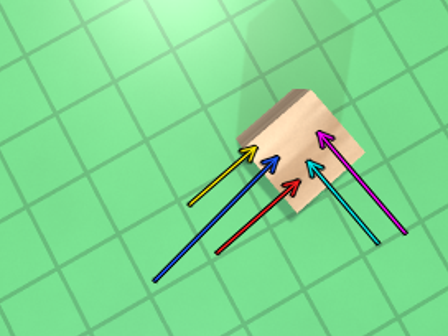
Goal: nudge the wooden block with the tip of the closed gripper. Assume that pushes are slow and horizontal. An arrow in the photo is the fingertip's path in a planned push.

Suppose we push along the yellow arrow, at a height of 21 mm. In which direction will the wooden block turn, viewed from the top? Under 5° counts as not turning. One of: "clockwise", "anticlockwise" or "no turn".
clockwise
